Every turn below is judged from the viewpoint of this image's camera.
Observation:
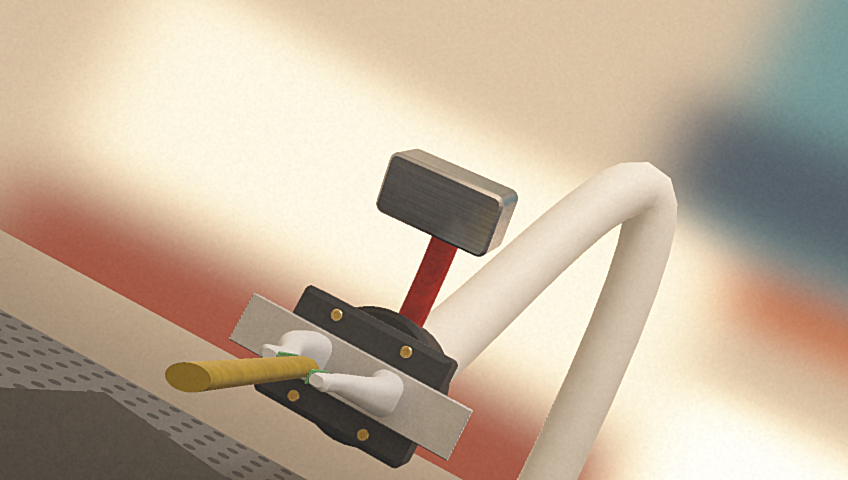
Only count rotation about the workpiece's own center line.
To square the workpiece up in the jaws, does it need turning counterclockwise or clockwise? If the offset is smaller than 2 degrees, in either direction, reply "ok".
Clockwise
